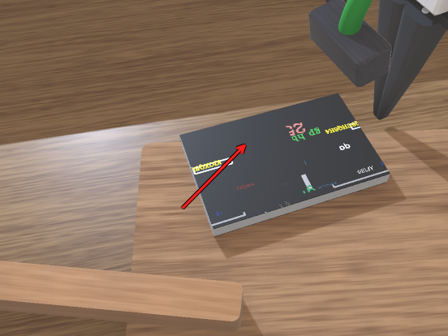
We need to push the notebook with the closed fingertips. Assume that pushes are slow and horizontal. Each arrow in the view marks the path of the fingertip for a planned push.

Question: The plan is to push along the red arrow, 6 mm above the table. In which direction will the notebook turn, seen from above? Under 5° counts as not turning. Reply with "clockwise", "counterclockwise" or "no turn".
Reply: clockwise
